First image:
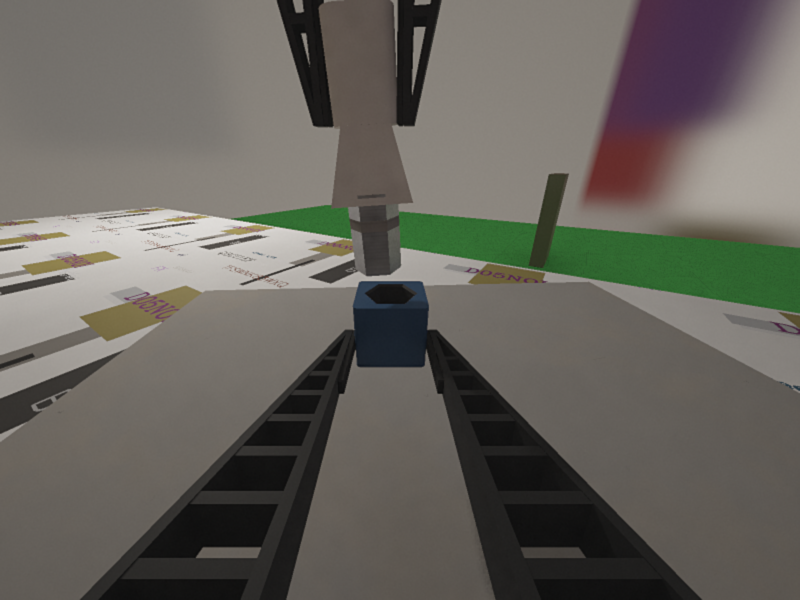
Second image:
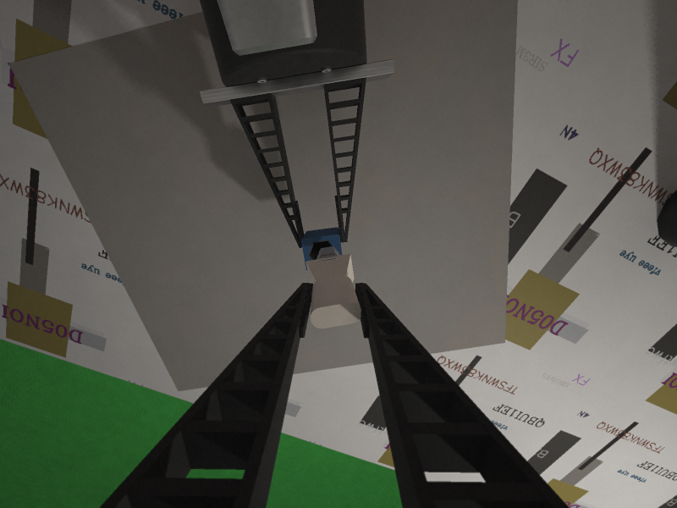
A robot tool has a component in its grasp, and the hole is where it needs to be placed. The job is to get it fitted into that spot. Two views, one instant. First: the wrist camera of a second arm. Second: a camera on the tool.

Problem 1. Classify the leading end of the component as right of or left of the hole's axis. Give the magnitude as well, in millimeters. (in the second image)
right, 4 mm
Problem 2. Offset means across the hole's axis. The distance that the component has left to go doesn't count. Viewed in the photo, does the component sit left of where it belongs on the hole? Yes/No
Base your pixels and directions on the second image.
No
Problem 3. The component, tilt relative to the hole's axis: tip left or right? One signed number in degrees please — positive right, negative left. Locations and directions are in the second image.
-3.4
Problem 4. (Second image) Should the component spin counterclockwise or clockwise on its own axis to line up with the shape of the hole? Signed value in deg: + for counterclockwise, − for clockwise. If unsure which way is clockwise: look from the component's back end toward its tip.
-1.5
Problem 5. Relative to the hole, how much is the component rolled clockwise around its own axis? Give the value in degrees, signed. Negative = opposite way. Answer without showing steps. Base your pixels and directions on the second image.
-1.5
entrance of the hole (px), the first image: [390, 293]
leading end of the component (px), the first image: [378, 268]
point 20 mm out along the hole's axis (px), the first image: [390, 239]
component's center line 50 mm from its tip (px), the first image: [364, 99]
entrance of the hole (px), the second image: [322, 253]
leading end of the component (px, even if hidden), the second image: [328, 257]
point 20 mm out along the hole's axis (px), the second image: [320, 263]
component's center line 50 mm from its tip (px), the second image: [333, 292]
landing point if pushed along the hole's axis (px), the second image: [329, 253]
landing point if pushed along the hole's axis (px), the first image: [379, 292]
